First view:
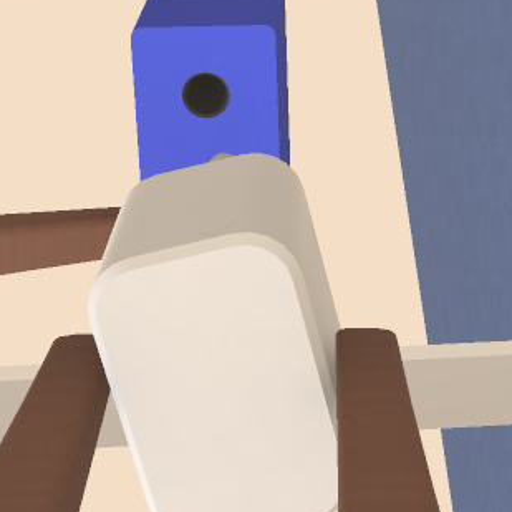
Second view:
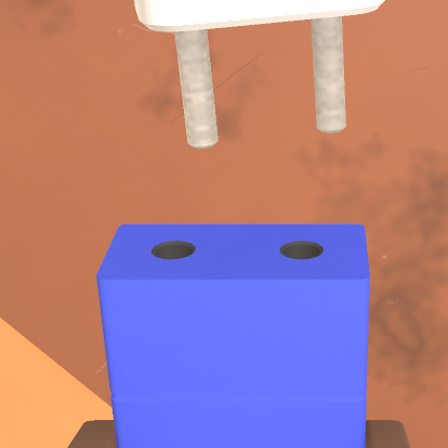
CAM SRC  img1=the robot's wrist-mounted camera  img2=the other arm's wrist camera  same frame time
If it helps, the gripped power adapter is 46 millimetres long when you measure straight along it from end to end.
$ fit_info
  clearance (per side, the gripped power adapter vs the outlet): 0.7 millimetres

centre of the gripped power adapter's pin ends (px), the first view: [243, 236]
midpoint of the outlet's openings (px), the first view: [209, 160]
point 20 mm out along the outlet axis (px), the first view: [197, 216]
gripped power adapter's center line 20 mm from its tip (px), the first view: [236, 296]
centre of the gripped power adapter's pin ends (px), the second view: [268, 137]
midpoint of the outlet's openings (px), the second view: [237, 249]
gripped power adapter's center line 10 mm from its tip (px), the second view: [262, 69]
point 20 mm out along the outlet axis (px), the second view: [232, 119]
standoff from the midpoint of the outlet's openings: 15.7 mm
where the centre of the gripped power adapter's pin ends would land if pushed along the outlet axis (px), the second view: [270, 235]
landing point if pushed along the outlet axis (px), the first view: [249, 191]
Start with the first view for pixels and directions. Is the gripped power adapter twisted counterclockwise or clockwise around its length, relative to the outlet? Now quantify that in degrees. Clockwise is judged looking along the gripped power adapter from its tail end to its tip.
13° counterclockwise
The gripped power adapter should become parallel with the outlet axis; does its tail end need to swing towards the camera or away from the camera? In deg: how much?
3° away
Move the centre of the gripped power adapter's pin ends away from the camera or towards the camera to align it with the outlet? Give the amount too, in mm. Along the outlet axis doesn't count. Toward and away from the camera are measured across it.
3.5 mm towards
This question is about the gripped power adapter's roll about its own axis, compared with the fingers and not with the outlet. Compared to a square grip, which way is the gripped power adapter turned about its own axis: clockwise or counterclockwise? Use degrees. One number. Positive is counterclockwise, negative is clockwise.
13
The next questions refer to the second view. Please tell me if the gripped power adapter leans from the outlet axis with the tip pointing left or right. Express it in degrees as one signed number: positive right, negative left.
3
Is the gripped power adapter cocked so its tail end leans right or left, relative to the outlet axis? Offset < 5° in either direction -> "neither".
neither
